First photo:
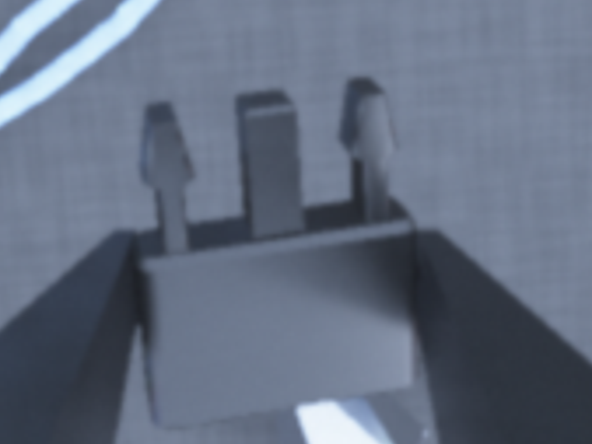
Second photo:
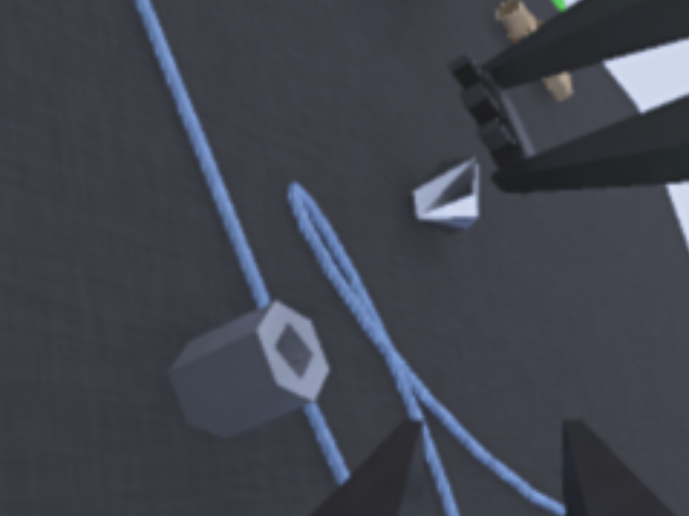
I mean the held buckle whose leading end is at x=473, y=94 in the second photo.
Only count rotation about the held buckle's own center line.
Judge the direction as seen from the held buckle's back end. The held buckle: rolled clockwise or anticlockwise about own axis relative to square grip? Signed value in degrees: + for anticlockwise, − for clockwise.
-12

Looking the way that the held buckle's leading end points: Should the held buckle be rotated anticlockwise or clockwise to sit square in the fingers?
Anticlockwise

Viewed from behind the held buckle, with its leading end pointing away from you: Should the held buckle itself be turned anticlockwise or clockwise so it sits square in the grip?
Anticlockwise

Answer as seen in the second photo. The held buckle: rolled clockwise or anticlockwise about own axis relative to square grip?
Anticlockwise
